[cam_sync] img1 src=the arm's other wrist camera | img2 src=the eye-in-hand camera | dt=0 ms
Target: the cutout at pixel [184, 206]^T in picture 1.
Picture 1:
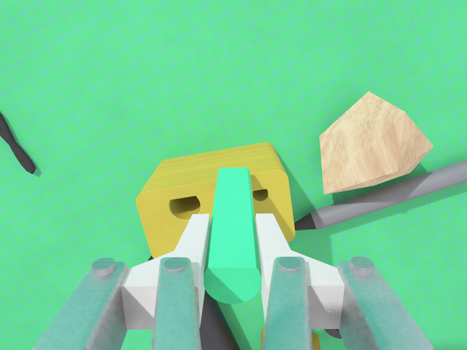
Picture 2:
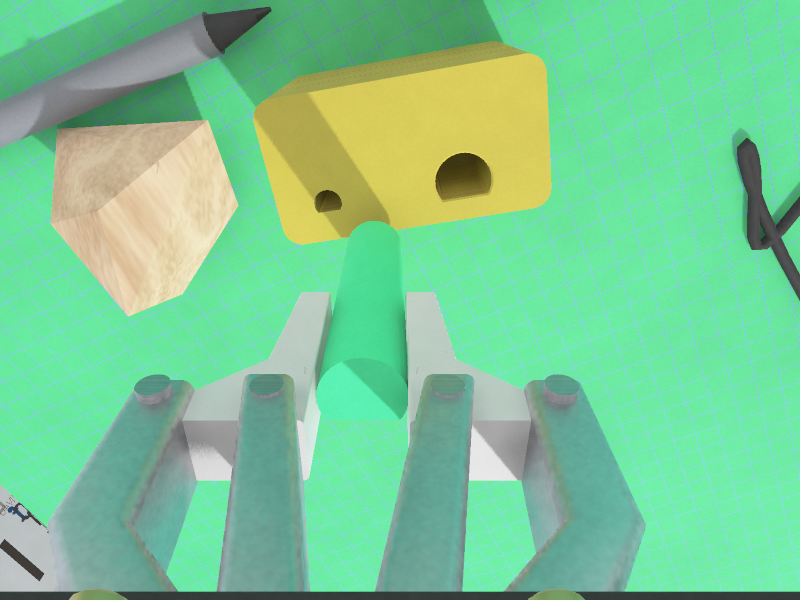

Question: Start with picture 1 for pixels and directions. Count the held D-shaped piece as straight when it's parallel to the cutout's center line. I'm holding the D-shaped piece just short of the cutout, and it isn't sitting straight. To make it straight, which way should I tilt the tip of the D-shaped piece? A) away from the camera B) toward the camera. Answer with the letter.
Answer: A
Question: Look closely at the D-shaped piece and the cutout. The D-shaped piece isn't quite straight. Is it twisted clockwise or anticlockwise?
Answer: clockwise
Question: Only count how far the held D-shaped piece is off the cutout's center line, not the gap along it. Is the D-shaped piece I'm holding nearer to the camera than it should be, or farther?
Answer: It's nearer than it should be.
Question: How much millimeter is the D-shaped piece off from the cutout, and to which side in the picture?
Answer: 18.9 mm to the right
